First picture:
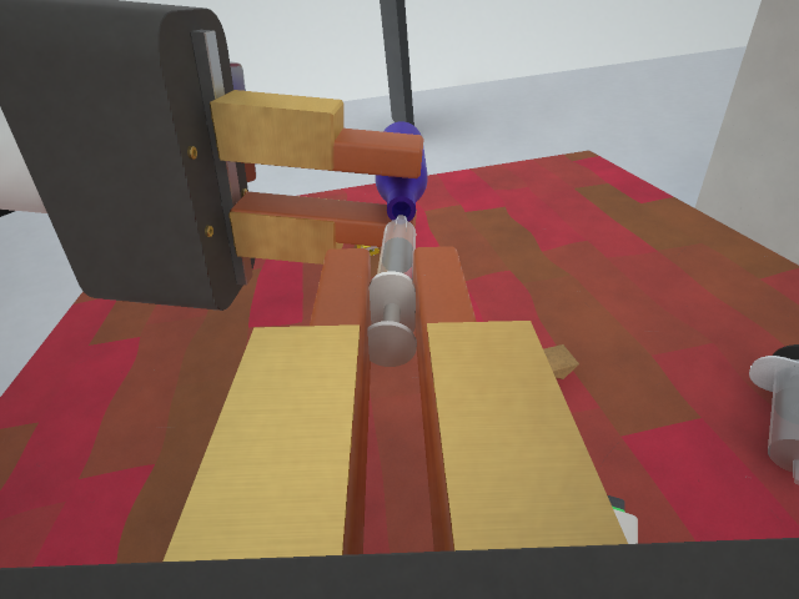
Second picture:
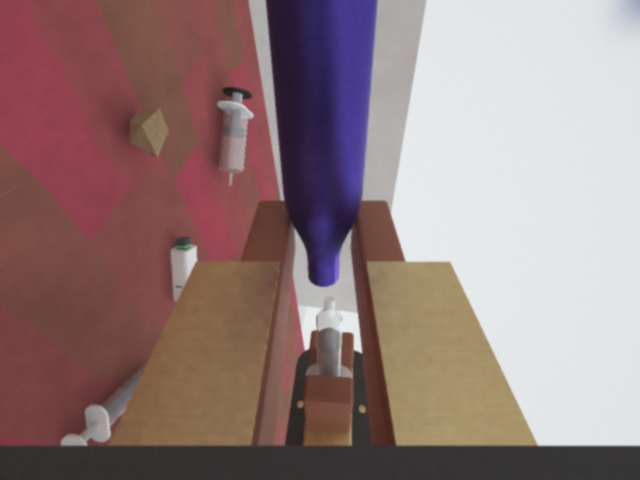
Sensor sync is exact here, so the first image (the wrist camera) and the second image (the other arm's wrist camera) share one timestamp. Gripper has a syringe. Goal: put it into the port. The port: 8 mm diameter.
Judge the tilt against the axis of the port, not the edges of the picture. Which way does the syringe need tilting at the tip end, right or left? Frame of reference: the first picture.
Left

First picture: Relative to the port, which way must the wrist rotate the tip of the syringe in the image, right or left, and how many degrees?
Left, 3 degrees

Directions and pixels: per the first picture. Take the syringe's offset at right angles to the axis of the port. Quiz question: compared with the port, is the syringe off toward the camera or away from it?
Toward it

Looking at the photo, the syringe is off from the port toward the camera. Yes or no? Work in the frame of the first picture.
Yes

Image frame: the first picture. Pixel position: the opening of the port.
(401, 210)

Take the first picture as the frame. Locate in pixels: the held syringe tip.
(401, 219)

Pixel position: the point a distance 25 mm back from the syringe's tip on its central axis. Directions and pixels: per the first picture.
(398, 251)

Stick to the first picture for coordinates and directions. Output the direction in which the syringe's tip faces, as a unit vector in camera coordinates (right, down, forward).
[0.04, -0.58, 0.82]

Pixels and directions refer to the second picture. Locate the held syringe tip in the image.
(329, 299)

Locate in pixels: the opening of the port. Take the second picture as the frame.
(323, 275)

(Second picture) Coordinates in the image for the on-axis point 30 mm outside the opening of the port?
(323, 323)

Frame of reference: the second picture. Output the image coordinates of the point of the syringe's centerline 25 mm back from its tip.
(329, 337)

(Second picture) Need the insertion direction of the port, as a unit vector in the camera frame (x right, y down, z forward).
[-0.01, -0.78, -0.63]

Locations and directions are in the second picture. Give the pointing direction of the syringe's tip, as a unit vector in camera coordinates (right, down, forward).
[0.00, -0.81, -0.59]

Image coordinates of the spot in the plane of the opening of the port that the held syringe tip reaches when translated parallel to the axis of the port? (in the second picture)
(329, 275)

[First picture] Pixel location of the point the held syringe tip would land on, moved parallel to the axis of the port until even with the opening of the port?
(401, 204)

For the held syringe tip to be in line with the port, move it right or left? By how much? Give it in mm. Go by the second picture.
2.4 mm left

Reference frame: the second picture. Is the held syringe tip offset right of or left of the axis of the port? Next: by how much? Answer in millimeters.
2.4 mm right
